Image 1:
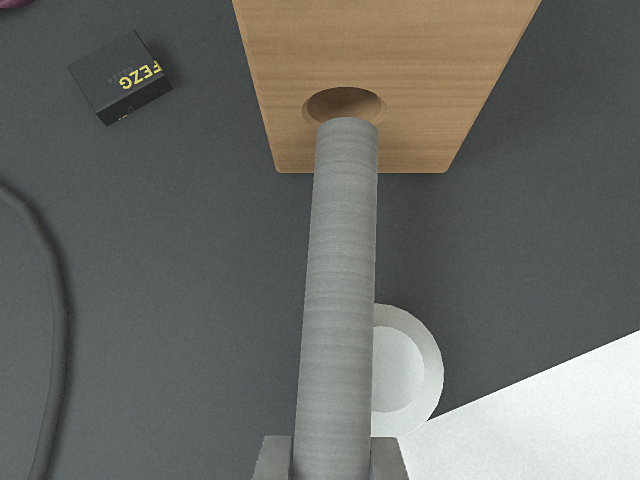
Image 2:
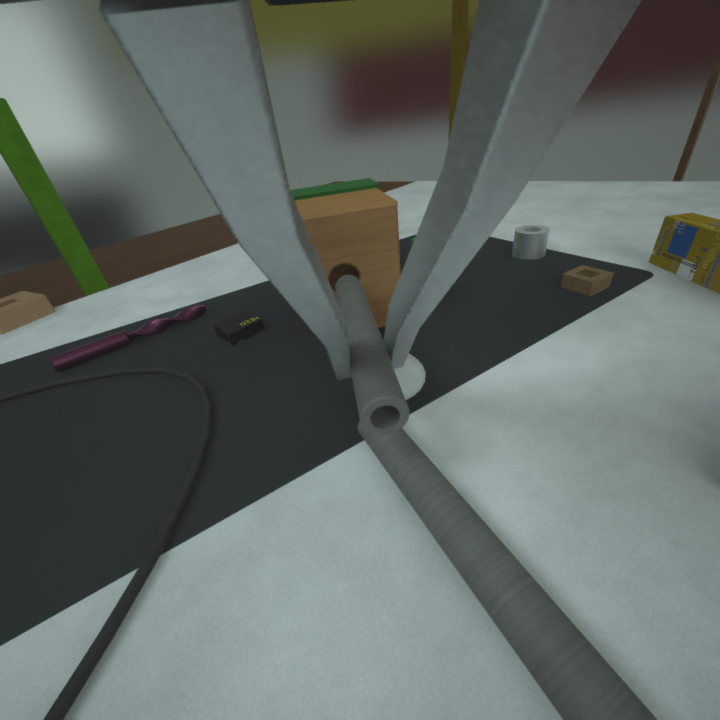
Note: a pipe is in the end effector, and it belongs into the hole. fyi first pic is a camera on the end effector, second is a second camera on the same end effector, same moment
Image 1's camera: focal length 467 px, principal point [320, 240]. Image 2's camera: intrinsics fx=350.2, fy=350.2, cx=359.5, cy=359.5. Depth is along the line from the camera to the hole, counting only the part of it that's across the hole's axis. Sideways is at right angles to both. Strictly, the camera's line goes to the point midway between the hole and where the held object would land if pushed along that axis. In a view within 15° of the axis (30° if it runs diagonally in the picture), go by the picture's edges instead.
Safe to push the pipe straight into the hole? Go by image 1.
Not yet. Tilt the pipe's tail end 3 deg right and 2 deg away from the camera, pivoting on its tip. Shift the pipe 3 mm toward the camera. Then push it straight in.
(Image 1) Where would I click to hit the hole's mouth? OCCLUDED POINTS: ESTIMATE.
[344, 112]
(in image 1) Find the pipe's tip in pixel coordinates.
[347, 134]
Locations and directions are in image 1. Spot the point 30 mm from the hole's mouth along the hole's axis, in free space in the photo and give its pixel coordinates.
[344, 232]
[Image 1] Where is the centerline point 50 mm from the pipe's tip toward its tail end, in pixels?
[337, 344]
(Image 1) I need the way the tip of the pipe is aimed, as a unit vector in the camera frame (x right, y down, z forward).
[0.06, -0.94, 0.32]
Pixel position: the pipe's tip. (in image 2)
[348, 287]
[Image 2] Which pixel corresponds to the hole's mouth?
[344, 280]
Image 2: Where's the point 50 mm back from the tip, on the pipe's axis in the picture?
[359, 326]
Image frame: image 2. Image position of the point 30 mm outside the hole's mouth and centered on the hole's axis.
[353, 301]
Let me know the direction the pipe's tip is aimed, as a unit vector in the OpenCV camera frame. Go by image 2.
[-0.13, -0.52, 0.85]
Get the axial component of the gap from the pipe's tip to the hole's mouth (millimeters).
4 mm
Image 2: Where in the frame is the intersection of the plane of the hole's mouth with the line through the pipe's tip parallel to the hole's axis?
[347, 284]
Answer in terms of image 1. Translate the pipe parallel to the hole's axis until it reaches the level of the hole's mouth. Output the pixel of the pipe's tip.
[347, 118]
